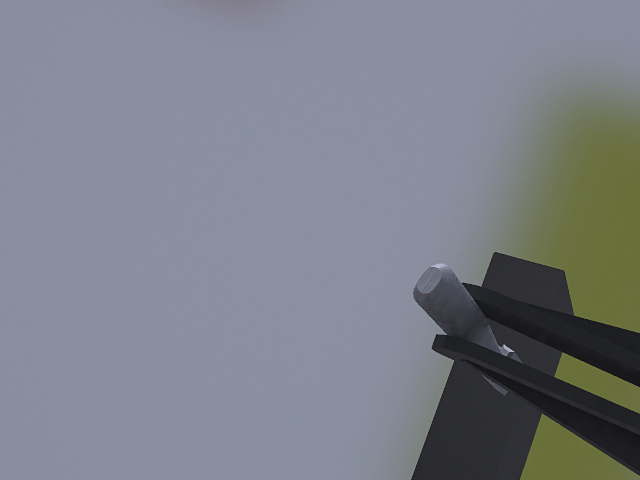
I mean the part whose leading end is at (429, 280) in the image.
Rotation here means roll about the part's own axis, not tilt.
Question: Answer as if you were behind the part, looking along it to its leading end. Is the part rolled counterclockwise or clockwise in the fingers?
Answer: counterclockwise
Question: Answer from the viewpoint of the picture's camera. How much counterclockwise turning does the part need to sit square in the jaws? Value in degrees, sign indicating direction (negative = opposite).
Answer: 18
